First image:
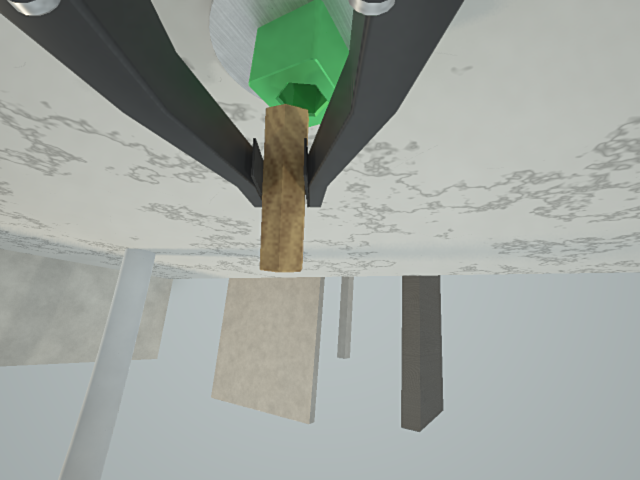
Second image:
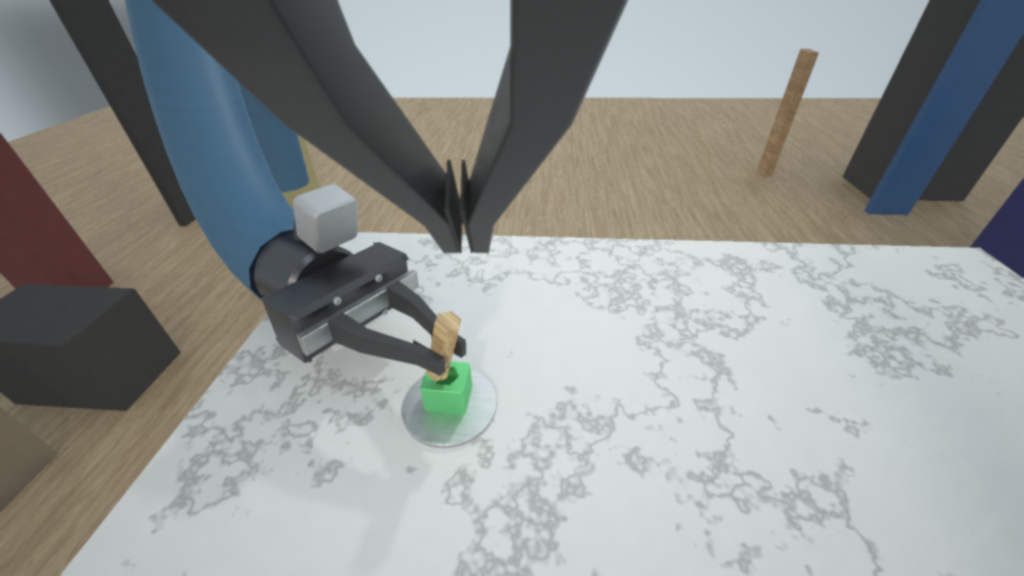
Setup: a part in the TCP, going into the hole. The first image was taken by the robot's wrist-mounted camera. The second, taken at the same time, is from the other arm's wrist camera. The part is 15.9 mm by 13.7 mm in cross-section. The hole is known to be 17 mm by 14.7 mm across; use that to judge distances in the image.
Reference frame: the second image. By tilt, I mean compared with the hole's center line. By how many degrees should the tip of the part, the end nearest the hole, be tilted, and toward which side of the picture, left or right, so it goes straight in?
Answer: 12° to the right
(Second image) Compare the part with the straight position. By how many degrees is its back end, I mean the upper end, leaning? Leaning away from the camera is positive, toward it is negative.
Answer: -12°
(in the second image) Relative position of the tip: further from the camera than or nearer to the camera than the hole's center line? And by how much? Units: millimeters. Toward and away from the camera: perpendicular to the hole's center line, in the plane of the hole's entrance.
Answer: Nearer, 1.0 mm
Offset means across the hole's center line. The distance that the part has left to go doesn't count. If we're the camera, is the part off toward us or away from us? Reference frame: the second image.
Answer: toward us
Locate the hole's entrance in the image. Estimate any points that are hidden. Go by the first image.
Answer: (302, 100)
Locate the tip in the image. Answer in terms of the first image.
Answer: (288, 112)
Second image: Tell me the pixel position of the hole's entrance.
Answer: (445, 375)
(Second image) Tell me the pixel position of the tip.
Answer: (437, 371)
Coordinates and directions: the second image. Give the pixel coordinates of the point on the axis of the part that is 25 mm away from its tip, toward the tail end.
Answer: (442, 349)
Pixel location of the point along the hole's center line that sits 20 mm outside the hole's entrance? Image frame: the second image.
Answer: (441, 354)
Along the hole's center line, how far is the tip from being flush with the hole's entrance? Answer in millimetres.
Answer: 6.8 mm
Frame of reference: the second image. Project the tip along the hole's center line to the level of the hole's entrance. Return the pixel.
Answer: (438, 377)
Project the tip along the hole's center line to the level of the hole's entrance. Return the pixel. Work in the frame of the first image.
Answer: (290, 95)
